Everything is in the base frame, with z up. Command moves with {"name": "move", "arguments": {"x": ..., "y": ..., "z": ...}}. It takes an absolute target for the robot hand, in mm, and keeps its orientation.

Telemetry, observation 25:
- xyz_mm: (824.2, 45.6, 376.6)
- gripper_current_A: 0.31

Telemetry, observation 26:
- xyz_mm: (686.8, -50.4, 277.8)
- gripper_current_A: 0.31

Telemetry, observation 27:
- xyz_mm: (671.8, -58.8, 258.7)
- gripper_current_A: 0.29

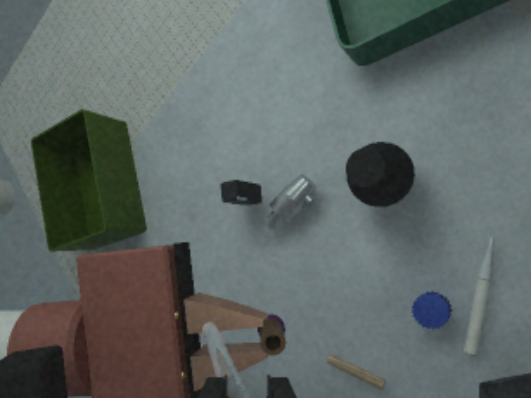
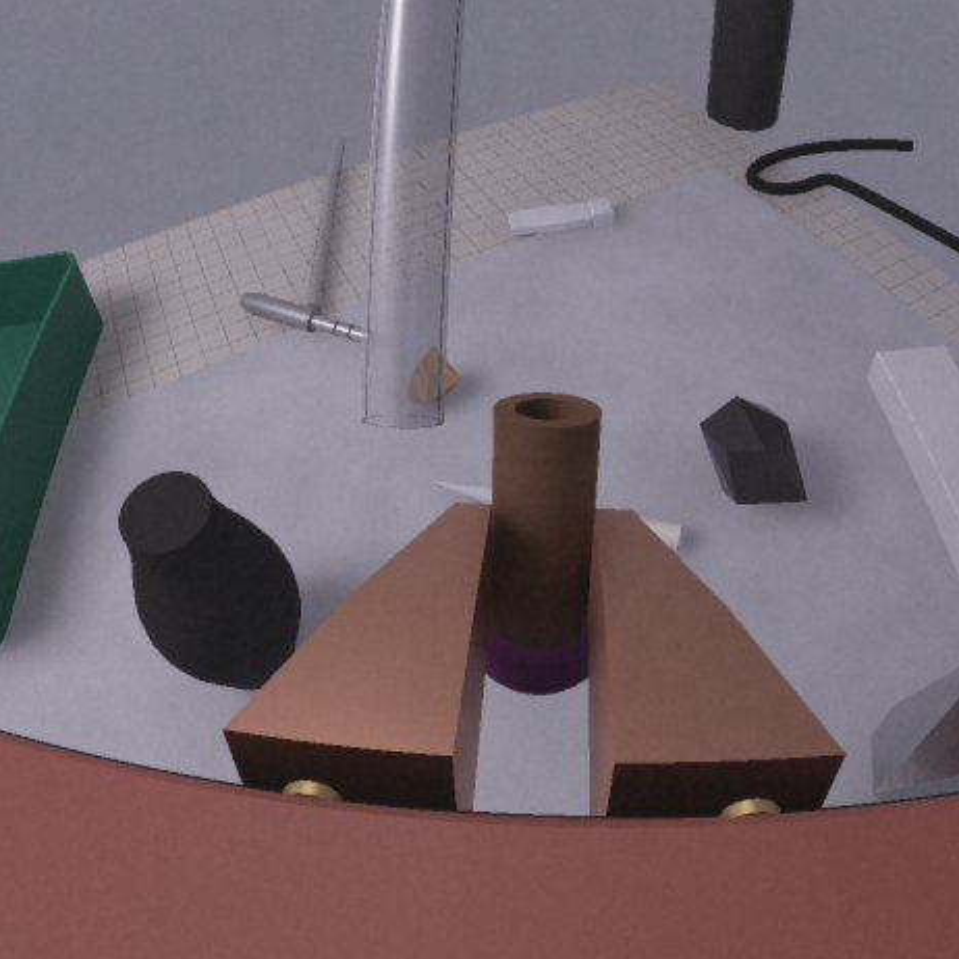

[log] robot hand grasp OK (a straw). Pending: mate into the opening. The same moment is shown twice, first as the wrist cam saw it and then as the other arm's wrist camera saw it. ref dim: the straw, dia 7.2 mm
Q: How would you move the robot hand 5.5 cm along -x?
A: {"name": "move", "arguments": {"x": 616.8, "y": -58.8, "z": 258.7}}
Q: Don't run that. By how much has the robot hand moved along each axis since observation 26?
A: (-15.0, -8.4, -19.1)
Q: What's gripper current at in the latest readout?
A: 0.29 A
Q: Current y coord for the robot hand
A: -58.8 mm
